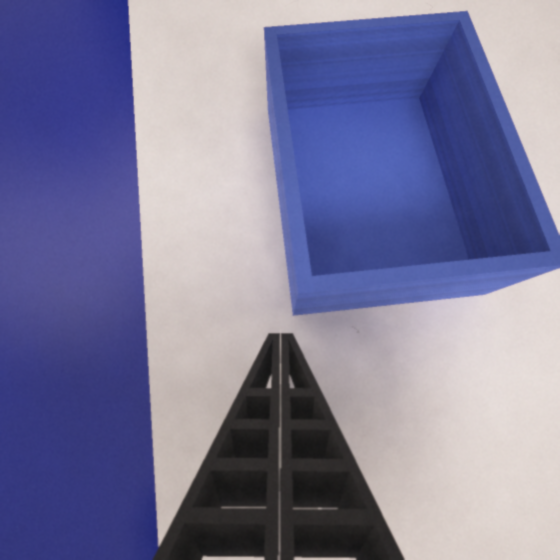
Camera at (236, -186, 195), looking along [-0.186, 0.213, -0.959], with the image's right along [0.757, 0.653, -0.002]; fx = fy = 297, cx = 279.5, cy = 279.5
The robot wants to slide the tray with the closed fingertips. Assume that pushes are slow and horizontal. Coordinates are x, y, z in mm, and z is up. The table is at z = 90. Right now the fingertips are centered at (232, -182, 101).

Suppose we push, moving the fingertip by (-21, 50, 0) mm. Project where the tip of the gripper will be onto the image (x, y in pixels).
(326, 201)

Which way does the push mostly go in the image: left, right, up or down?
up

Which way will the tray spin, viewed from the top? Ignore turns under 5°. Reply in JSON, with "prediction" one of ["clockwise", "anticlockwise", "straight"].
{"prediction": "clockwise"}
